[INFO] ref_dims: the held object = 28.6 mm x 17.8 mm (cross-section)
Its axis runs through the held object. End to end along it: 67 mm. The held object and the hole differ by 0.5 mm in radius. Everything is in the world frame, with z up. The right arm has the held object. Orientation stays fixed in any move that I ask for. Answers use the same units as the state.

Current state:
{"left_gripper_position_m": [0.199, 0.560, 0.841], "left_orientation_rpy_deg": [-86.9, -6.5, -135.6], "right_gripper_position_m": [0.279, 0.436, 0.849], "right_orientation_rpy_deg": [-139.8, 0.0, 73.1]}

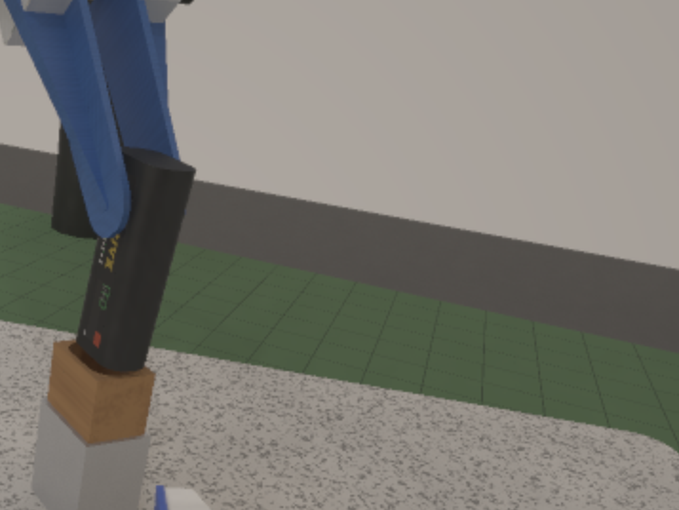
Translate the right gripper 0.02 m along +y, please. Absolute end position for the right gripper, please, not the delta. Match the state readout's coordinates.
[0.279, 0.456, 0.849]
